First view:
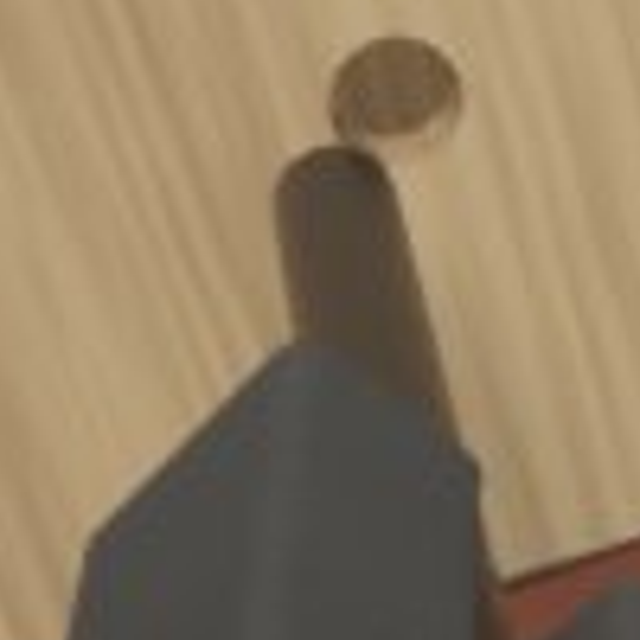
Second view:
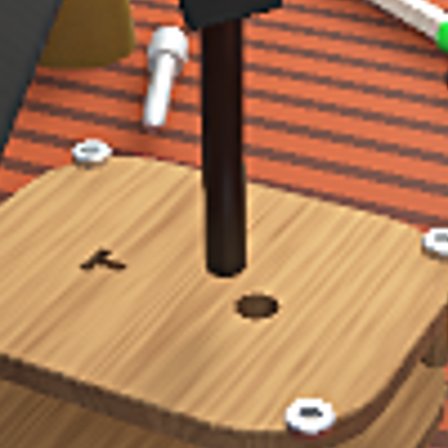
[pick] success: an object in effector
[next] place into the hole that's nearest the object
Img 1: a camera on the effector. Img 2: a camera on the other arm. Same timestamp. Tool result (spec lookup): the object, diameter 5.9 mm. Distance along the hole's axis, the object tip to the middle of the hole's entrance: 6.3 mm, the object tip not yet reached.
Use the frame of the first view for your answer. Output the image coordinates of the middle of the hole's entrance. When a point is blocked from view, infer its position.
(396,102)
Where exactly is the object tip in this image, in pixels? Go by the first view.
(334,202)
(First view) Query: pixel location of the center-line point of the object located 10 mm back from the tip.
(351,282)
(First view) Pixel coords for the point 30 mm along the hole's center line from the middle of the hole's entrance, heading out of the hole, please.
(459,341)
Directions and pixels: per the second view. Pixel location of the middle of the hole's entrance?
(256,306)
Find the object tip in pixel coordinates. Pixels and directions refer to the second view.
(225,268)
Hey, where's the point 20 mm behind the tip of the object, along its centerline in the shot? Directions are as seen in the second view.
(223,144)
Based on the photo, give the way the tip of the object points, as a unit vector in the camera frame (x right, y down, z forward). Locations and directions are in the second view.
[-0.04, 0.85, 0.53]
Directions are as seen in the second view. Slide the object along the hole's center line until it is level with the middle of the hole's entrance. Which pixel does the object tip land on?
(226,305)
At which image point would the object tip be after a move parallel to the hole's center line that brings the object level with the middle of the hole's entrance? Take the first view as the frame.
(325,156)
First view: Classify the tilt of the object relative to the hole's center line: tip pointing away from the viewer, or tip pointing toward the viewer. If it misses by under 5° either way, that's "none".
none
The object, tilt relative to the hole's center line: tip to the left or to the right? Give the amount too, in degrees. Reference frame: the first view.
0°
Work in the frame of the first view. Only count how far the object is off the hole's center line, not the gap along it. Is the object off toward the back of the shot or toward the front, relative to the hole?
Toward the back
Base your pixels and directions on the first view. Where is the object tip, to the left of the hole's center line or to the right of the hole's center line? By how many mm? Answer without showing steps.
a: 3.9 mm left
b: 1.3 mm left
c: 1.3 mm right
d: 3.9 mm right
a
